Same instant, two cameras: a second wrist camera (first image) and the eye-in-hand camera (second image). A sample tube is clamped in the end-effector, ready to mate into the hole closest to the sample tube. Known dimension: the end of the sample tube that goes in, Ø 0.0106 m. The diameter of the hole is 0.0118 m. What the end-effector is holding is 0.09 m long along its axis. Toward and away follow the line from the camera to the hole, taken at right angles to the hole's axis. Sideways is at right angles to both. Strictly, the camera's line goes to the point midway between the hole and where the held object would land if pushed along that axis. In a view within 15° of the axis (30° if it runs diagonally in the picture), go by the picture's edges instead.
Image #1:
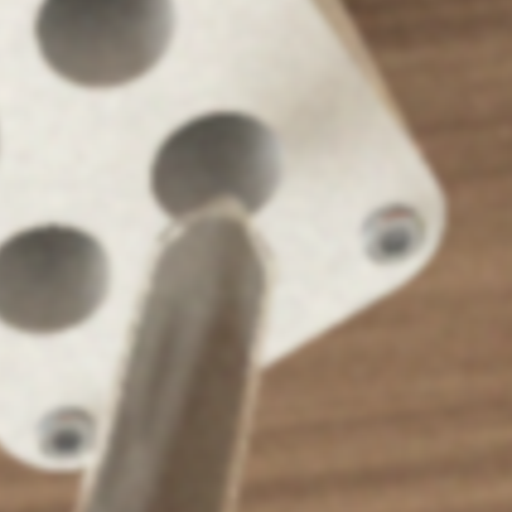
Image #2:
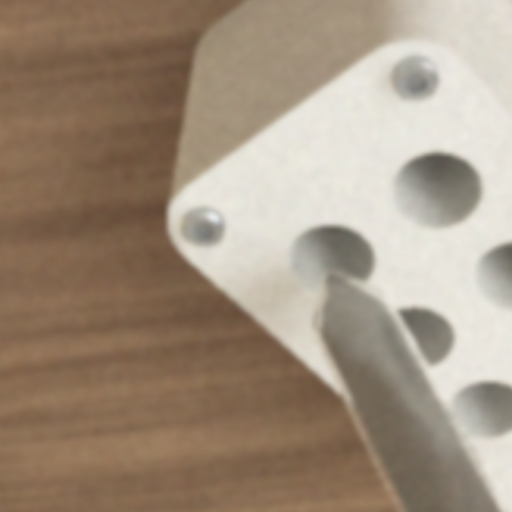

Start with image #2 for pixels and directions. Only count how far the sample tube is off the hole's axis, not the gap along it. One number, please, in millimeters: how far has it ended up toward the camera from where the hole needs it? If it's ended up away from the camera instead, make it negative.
+1 mm
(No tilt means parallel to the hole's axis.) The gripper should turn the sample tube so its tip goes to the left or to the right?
So the tip goes to the right.
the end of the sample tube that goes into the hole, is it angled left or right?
left
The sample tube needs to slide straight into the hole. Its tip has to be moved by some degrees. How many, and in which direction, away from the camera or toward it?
3 degrees, toward the camera.
